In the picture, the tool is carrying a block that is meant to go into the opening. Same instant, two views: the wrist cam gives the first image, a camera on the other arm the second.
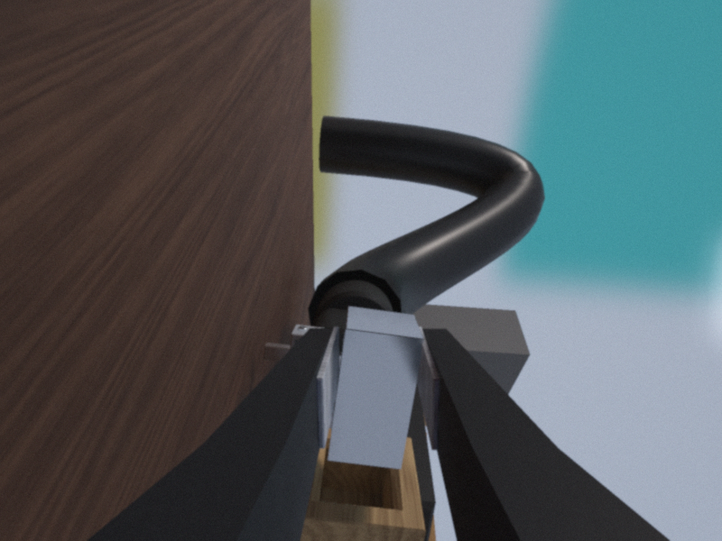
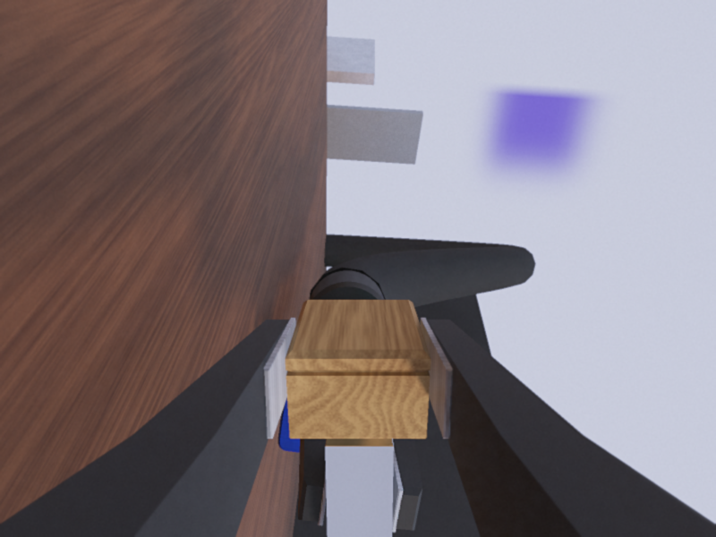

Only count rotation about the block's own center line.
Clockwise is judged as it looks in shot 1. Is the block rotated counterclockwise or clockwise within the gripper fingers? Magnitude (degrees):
2 deg counterclockwise

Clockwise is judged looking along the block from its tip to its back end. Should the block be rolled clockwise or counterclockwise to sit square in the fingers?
counterclockwise

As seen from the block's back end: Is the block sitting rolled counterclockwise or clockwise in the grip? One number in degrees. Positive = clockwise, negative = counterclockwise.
-2
